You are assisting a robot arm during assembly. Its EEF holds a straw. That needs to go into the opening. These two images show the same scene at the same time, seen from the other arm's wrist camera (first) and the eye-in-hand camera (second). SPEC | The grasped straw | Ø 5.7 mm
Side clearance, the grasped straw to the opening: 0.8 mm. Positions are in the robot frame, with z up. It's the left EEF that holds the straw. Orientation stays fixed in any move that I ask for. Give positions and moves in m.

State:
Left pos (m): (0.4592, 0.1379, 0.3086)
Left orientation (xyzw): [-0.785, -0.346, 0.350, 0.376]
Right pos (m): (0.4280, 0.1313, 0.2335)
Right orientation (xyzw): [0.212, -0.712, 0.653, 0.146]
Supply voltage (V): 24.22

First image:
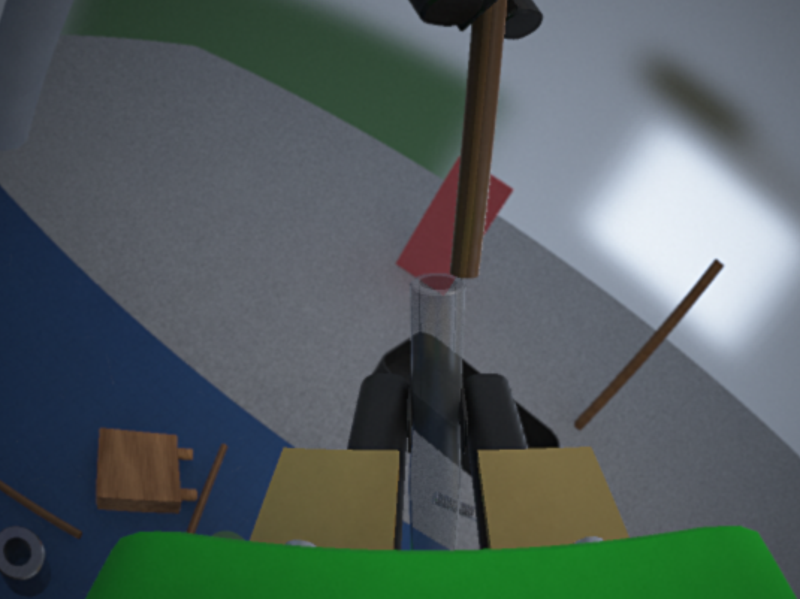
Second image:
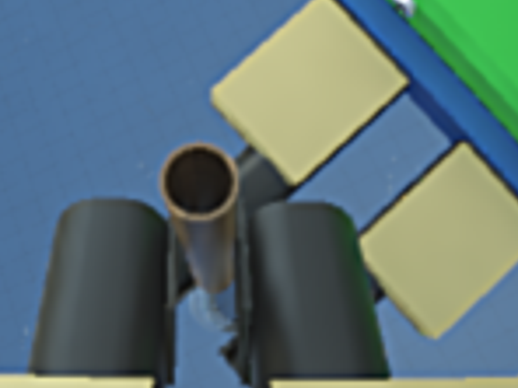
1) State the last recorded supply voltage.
24.22 V
